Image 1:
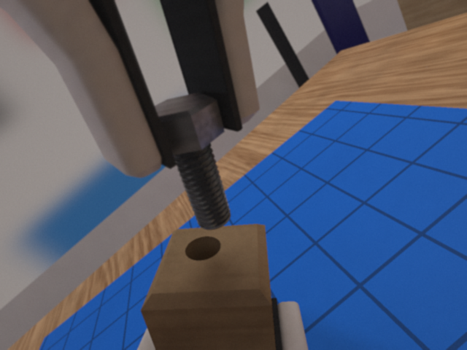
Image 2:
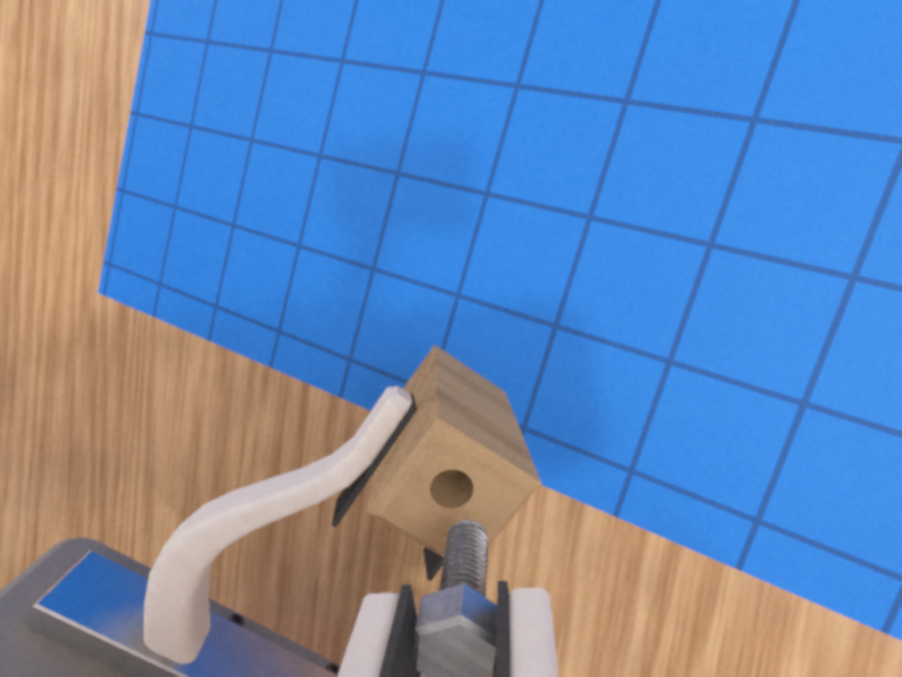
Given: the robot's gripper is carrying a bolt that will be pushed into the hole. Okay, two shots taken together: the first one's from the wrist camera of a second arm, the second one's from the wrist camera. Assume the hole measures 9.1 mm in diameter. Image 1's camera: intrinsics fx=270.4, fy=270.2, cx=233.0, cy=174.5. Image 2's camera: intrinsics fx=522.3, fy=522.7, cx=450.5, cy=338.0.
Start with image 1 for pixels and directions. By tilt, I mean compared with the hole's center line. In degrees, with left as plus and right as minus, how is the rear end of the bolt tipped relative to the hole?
+7°
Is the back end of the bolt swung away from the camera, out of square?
No
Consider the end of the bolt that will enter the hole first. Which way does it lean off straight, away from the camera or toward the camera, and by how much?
Away from the camera, 5°
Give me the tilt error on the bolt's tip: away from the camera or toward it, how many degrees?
Away from the camera, 5°
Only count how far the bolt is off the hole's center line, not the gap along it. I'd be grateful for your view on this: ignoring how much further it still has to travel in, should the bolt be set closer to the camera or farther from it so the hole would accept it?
farther
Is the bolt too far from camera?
No
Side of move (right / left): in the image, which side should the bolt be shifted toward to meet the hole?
Left
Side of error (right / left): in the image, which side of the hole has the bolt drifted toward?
Right
